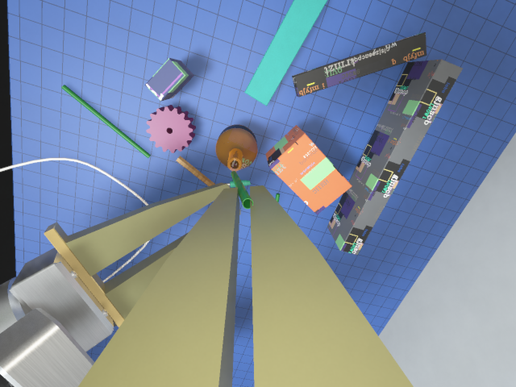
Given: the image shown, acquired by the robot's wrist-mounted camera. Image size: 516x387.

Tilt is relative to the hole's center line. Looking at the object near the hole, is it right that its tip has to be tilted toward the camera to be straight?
Yes
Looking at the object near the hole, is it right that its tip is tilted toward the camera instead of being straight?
No
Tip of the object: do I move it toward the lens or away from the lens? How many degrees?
Toward the lens, 13°
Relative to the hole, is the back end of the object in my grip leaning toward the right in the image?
Yes
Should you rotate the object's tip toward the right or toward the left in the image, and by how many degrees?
Toward the right, 4°
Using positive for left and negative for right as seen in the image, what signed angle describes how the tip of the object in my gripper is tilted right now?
4°
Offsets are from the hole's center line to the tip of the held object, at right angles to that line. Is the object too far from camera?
Yes
